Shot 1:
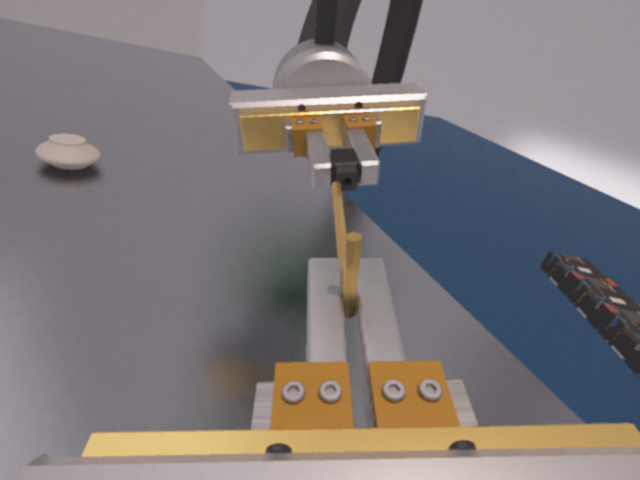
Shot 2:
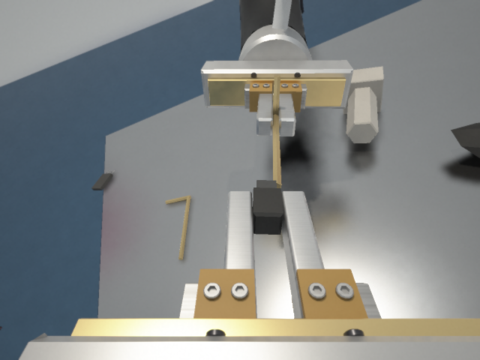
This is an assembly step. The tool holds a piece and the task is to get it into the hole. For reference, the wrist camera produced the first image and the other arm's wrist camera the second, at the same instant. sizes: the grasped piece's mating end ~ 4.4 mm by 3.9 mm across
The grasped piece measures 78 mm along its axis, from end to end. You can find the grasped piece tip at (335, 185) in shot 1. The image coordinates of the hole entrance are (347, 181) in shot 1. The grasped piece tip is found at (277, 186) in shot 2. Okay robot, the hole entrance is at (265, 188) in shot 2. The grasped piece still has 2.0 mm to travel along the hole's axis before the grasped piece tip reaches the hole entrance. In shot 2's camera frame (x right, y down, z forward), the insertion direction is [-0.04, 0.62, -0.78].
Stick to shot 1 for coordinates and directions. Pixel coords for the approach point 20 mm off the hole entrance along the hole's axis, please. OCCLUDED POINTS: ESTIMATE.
(352, 205)
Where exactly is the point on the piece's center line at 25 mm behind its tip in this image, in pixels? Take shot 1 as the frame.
(338, 214)
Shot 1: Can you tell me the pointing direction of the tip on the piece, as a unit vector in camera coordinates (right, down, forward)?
[-0.02, -0.61, 0.79]
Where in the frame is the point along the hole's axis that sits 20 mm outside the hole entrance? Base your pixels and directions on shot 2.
(264, 164)
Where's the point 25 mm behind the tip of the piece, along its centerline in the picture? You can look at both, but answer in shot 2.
(276, 157)
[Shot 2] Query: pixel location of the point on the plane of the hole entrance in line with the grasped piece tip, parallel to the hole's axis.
(277, 189)
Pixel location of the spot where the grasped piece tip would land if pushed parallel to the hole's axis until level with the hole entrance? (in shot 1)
(335, 183)
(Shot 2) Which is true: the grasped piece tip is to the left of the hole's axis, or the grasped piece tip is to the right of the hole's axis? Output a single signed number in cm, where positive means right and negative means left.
0.54
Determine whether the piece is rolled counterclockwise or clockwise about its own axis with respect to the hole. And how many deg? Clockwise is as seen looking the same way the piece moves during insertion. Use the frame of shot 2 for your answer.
Can't tell exactly from this view: probably between 14.0° clockwise and 13.0° counterclockwise. A closer look or another angle would help.
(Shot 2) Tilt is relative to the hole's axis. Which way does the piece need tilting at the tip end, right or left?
Right
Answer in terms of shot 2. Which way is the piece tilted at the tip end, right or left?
Left
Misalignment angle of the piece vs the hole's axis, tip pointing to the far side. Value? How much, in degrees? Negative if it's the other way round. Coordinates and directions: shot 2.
0.5
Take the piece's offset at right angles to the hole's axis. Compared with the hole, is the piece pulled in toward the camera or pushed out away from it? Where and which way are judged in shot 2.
Pushed out
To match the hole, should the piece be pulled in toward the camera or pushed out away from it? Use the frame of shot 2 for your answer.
Pulled in
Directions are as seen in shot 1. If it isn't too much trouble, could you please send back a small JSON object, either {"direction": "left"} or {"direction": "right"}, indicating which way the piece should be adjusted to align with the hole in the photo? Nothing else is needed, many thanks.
{"direction": "right"}
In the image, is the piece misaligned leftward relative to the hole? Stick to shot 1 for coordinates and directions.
Yes
